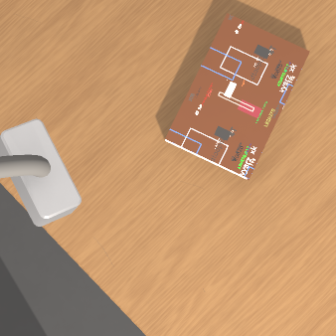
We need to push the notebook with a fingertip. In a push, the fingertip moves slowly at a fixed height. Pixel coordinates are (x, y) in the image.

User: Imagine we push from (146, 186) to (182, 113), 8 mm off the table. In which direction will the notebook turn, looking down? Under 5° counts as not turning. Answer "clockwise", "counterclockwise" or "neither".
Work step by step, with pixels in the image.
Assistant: In the image, it goes mostly up.
The center of mass is at (237, 96).
The push's line passes left of the center of mass.
Pushing up, left of the center of mass, turns it clockwise.
Answer: clockwise
